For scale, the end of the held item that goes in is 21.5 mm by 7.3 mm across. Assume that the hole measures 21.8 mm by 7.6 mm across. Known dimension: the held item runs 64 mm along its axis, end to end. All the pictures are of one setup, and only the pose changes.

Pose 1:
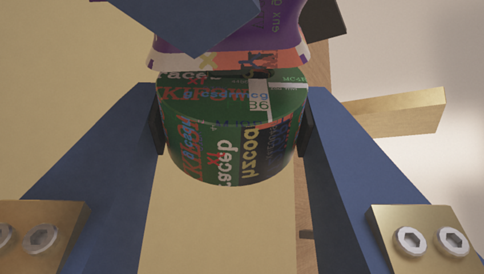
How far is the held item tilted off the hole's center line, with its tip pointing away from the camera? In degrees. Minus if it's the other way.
+4
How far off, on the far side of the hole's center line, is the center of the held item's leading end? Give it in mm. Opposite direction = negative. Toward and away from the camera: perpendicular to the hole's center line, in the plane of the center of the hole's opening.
-1.6
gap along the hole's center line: 0.6 mm

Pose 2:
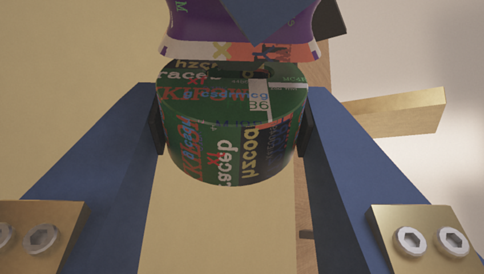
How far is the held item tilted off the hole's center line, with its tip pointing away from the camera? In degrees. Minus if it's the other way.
0
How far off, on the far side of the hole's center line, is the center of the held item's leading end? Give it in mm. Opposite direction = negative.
0.0
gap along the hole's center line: 1.2 mm

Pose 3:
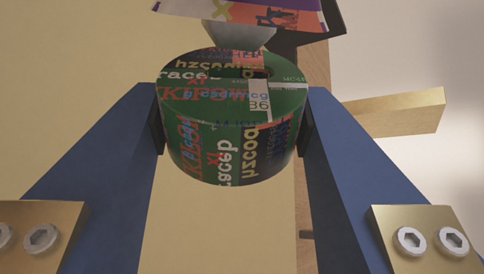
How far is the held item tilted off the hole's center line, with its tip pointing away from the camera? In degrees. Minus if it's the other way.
-9
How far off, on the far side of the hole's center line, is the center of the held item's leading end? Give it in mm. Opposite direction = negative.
-3.3
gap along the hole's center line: 9.3 mm

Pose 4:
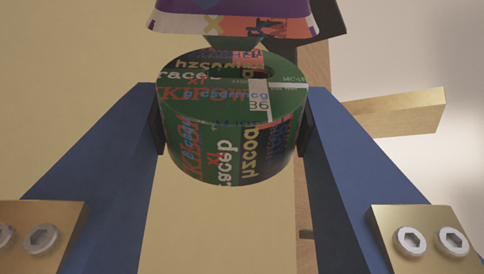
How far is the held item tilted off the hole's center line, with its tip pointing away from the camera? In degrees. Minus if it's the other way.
0
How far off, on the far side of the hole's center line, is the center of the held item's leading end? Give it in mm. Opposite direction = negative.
-0.1
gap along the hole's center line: 7.9 mm

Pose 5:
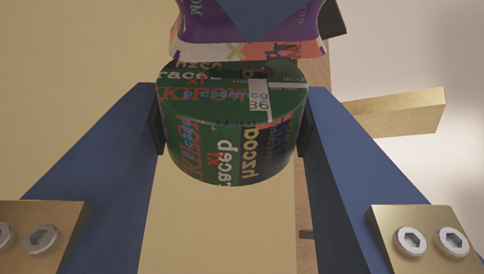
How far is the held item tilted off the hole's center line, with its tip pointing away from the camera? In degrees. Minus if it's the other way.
0
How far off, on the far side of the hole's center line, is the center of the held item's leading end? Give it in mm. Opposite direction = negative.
+1.8
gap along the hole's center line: 0.6 mm

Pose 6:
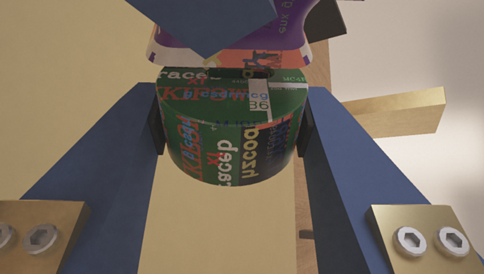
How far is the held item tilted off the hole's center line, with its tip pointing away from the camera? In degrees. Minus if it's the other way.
+7
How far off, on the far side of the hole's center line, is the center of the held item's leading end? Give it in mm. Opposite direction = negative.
-1.0
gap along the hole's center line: 2.4 mm

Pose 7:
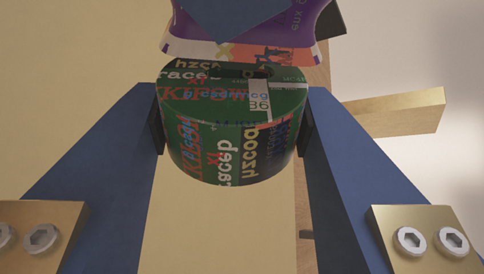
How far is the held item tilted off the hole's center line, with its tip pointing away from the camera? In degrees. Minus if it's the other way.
+2
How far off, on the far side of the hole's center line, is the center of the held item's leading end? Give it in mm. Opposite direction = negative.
0.0
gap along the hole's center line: 1.6 mm

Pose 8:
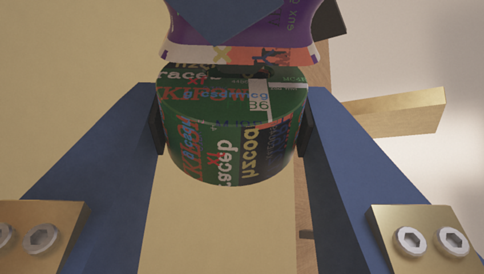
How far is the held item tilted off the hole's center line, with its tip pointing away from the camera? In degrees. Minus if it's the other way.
0
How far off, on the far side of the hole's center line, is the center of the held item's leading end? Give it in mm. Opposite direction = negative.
0.0
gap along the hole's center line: 0.1 mm
